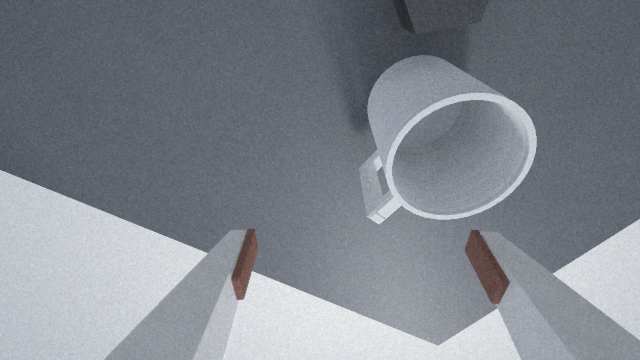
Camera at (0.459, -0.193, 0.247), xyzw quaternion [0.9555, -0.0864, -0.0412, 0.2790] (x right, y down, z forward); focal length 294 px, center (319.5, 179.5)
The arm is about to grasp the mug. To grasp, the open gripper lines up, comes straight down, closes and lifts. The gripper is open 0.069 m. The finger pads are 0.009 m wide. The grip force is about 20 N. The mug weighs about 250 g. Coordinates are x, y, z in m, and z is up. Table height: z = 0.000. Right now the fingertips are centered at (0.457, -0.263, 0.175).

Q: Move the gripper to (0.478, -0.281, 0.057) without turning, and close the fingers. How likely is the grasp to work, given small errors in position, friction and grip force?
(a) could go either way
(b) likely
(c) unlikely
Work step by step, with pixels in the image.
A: Open fingertips: (328, 133) and (429, 132)
Their height above the table: 0.057 m
Way in: clear.
The fingers overlap it by 0.043 m from their tips.
Width at the pads: 0.003 m
Once gripped, the pads press on it head-on.
Weight: about 250 g
Center of mass: (423, 131), 0.035 m horizontally from the middle of where it's gripped
The pads can hold that.
Answer: b

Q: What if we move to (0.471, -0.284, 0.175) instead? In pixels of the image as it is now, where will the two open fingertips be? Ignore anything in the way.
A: (310, 275) and (503, 277)

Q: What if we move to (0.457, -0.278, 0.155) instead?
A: (276, 229) and (443, 230)
